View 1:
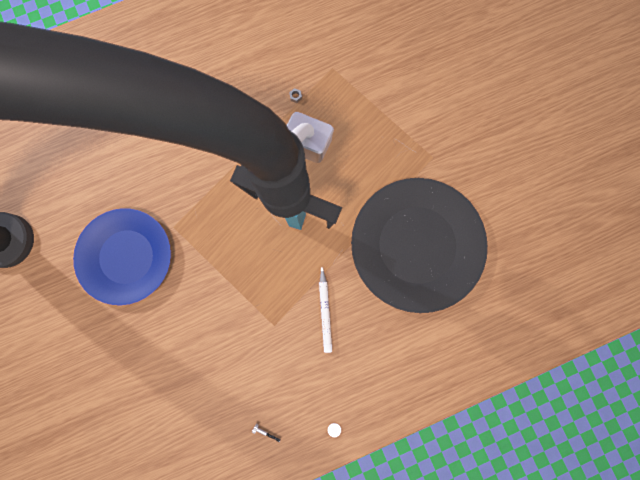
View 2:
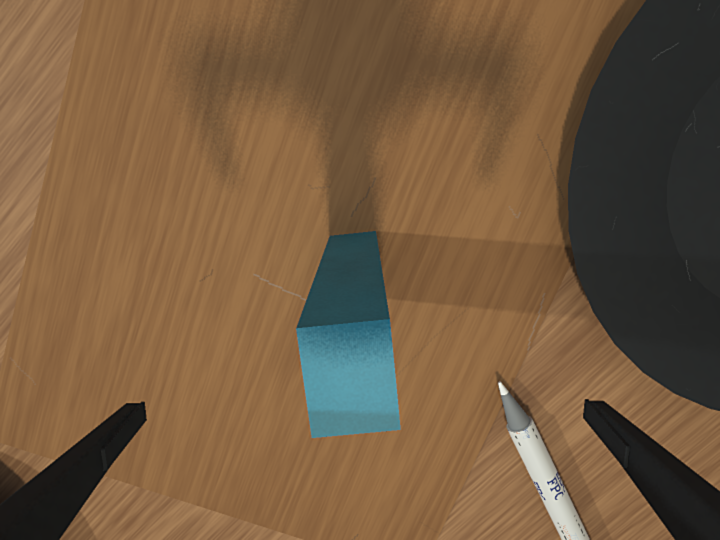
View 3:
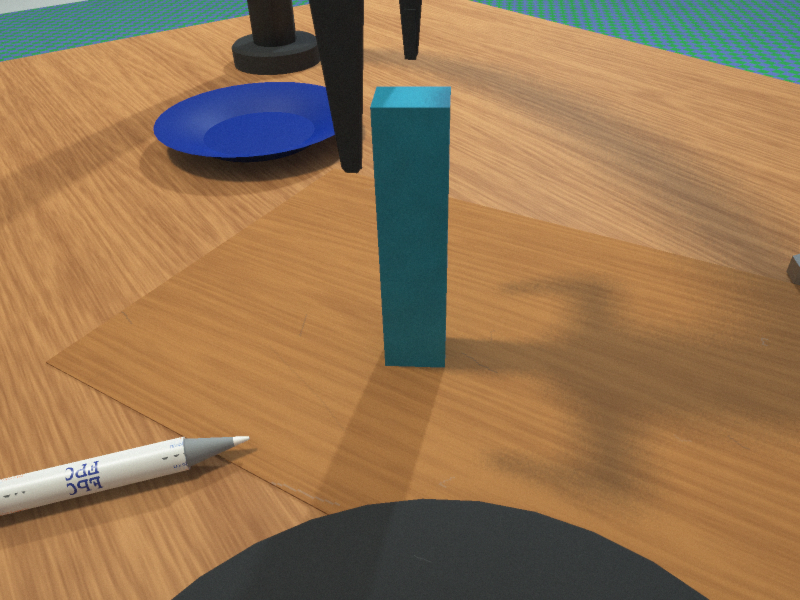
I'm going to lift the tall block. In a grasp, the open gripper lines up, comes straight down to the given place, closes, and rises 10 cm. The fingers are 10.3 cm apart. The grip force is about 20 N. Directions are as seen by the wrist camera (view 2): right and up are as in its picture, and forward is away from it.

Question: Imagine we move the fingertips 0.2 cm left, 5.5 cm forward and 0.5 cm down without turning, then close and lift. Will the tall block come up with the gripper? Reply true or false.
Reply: false
